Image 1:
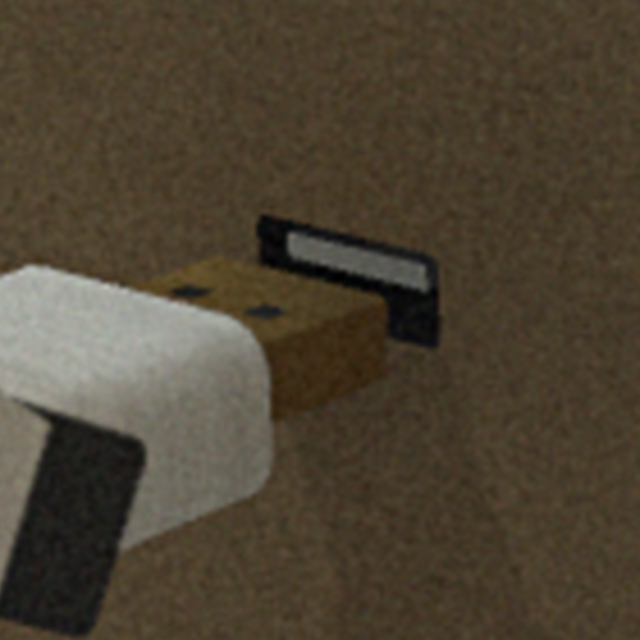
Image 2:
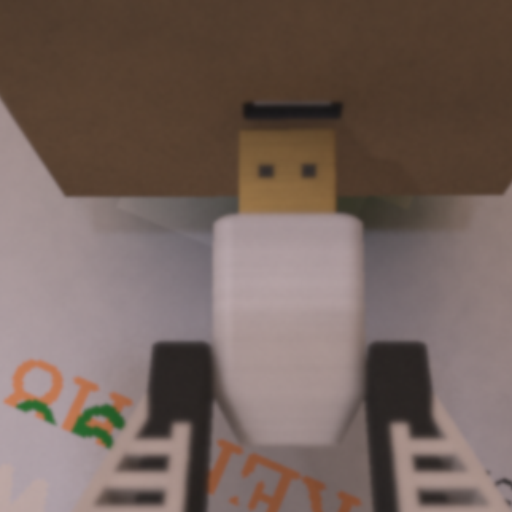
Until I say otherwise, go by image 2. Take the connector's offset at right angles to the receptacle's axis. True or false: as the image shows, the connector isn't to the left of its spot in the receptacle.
False
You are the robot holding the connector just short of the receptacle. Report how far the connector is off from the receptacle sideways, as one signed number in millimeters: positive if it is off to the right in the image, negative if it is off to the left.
-0.7 mm
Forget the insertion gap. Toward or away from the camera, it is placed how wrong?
Too far away from the camera
